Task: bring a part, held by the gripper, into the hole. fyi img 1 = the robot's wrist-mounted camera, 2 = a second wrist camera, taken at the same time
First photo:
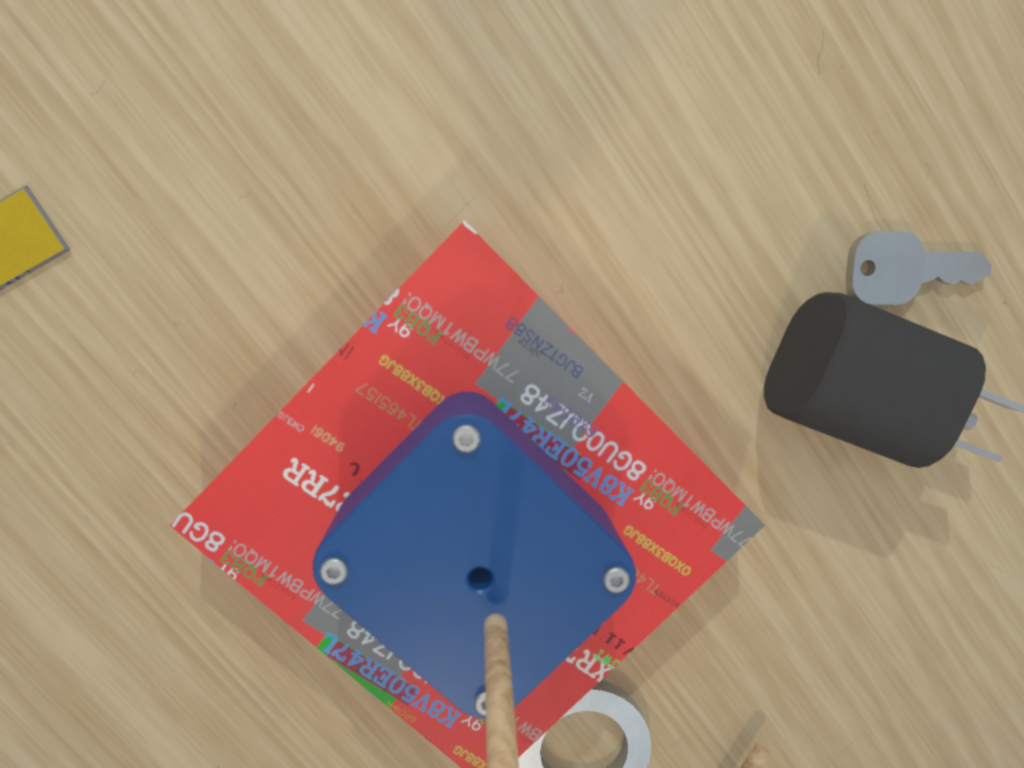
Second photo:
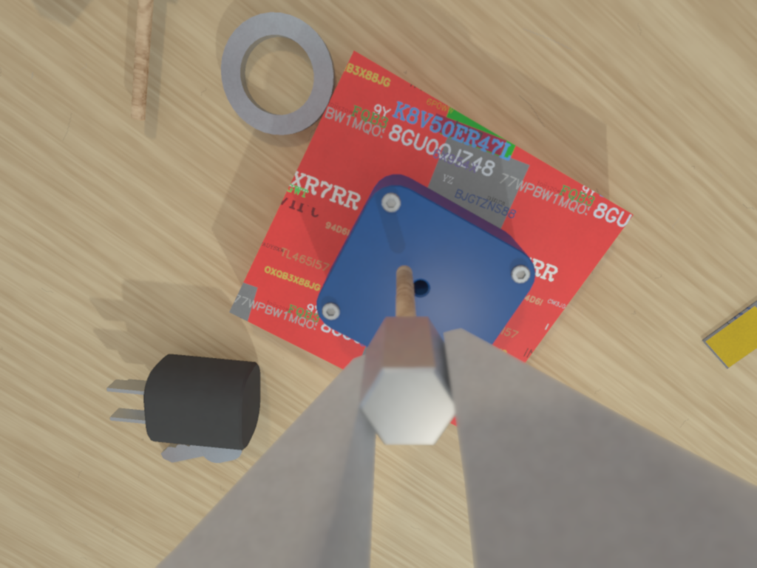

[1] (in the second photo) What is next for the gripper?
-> Move the part 0.0042 m right and 0.0062 m away from the camera. Then slide it straight in.
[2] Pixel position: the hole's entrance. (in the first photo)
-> (480, 580)
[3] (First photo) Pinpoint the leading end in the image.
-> (495, 623)
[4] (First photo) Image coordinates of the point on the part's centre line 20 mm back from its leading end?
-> (498, 687)
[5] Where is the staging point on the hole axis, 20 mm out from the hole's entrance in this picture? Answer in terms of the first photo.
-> (482, 634)
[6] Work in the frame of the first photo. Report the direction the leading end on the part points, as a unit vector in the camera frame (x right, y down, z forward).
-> [-0.05, -0.17, 0.98]
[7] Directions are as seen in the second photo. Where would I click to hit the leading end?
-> (404, 272)
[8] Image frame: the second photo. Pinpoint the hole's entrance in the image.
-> (420, 288)
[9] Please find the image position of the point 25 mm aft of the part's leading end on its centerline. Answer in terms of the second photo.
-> (405, 305)
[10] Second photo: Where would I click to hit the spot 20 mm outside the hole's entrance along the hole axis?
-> (422, 315)
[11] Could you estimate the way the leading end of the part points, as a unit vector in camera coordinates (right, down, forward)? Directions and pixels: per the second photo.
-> [0.04, -0.32, 0.95]
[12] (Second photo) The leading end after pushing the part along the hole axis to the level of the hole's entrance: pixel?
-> (404, 268)
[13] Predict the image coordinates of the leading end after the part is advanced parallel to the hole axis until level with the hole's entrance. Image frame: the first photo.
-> (494, 612)
